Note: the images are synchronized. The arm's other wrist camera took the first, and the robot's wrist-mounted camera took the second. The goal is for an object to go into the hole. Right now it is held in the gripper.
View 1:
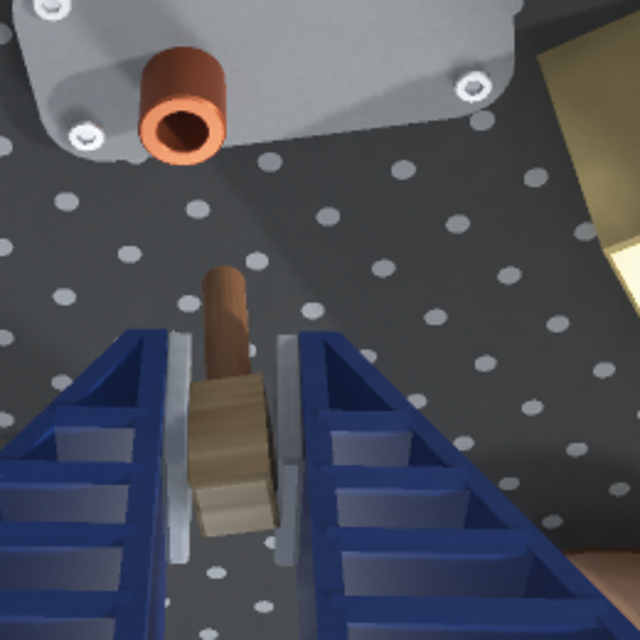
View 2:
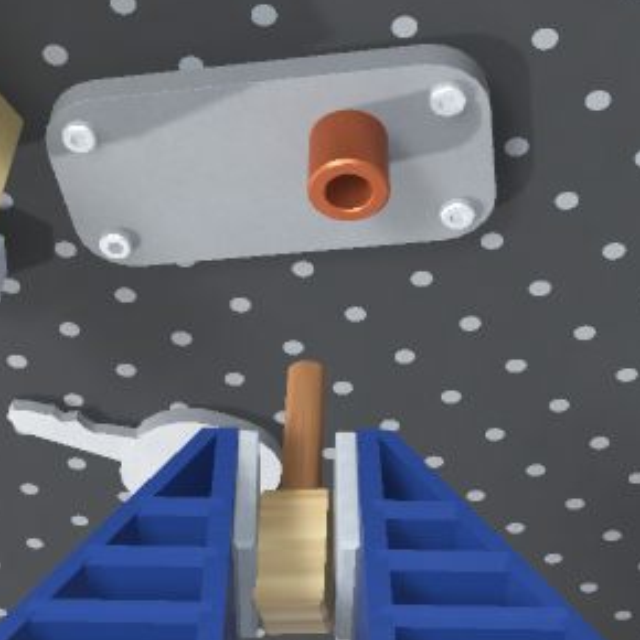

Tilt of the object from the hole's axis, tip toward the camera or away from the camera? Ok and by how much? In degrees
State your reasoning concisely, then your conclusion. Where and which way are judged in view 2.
Tip at (307, 372)
20 mm back along its center line: (298, 530)
If it were straight, that would be at (303, 523)
The difference has a component of 7.2 px away from the camera
At about 5.57 px/mm, that's 7.2 / 5.57 = 1.3 mm
Its rear end leans asin(1.3 / 20) = 4° that way, so its tip points toward the camera
Final answer: Toward, 4°
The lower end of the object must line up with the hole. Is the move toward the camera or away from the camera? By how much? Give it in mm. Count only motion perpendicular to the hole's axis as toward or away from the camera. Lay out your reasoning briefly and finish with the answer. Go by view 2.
View 2: tip at (307, 372), hole at (348, 192)
View 1: tip at (223, 282), hole at (182, 132)
Let g be the gap along the axis, d the offset away from view 2's camera, and s the offset to the right in view 2
s ≈ -4.7 mm
In view 2 it looks 20.4 mm out along the axis: 0.67 g + 0.75 d + 0.02 s = 20.4
In view 1 it looks 15.4 mm out along the axis: 0.61 g - 0.79 d + 0.04 s = 15.4
Solving: g = 28.3 mm, d = 2.1 mm
Final answer: Toward, 2.1 mm
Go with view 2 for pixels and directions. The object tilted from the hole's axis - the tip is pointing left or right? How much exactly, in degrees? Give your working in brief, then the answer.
Tip at (307, 372)
20 mm back along its center line: (298, 530)
If it were straight, that would be at (303, 523)
The difference has a component of 4.9 px left
At about 9.76 px/mm, that's 4.9 / 9.76 = 0.5 mm
Its rear end leans asin(0.5 / 20) = 1° that way, so its tip points right
Final answer: Right, 1°
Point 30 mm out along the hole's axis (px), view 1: (178, 310)
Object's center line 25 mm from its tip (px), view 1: (233, 467)
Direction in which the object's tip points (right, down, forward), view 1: [-0.02, -0.52, 0.85]
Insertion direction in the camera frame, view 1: [0.00, -0.58, 0.82]
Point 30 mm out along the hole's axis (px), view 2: (349, 371)
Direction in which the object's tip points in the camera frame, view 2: [0.07, -0.71, 0.70]
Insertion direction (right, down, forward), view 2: [0.05, -0.67, 0.74]
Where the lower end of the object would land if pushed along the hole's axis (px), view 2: (312, 205)
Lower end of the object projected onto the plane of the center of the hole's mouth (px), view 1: (220, 117)
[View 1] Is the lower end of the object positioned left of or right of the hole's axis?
Right
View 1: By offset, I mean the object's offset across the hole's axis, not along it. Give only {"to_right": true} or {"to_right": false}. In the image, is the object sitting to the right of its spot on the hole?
{"to_right": true}
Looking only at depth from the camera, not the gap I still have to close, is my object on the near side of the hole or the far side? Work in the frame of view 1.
It's on the near side.
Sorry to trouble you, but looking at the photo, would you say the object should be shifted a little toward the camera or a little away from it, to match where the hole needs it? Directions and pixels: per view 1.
away
